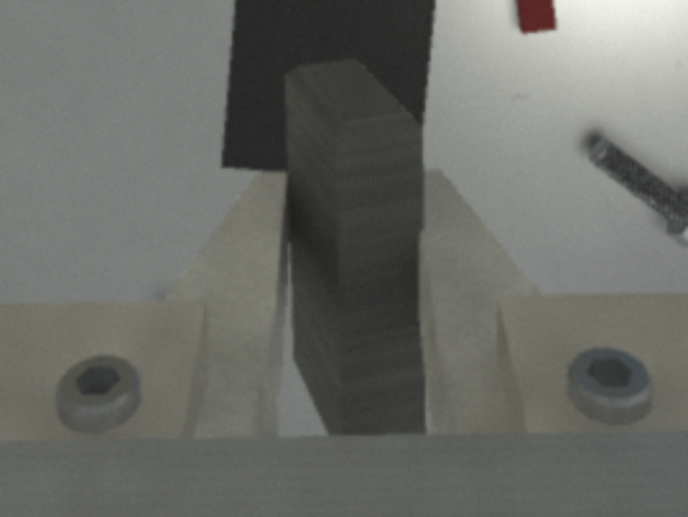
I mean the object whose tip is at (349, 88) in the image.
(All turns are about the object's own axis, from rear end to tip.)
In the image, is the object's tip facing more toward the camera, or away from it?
Toward

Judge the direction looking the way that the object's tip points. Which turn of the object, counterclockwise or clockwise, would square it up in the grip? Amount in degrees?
18 degrees counterclockwise
